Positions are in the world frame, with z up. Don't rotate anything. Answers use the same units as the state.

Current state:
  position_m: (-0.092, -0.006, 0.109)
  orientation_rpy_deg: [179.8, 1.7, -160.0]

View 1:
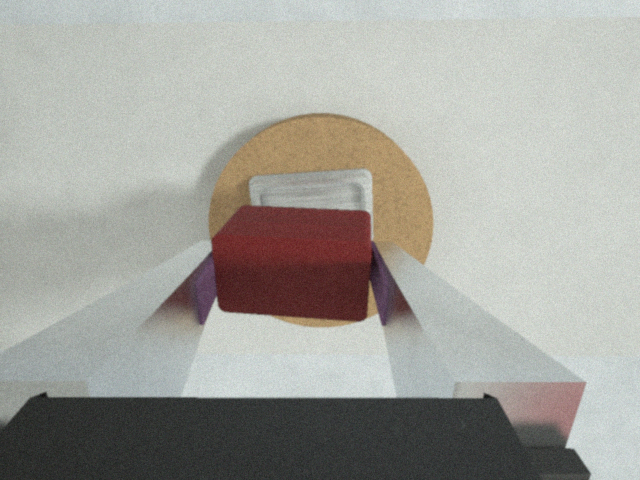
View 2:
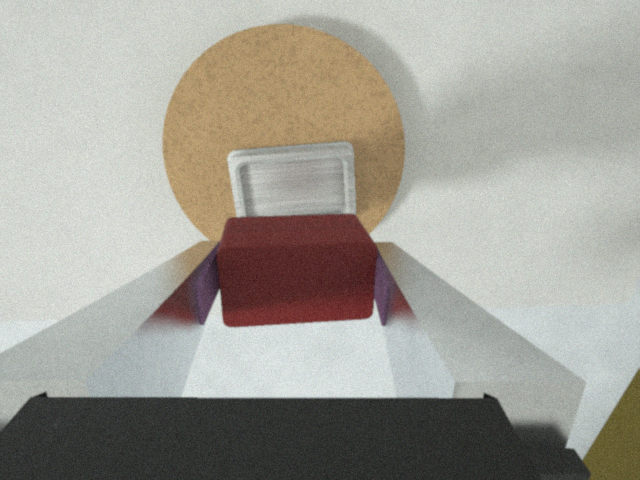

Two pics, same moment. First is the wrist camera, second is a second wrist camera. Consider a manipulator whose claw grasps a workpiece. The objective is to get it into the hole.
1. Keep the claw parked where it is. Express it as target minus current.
(0.000, 0.000, 0.000)
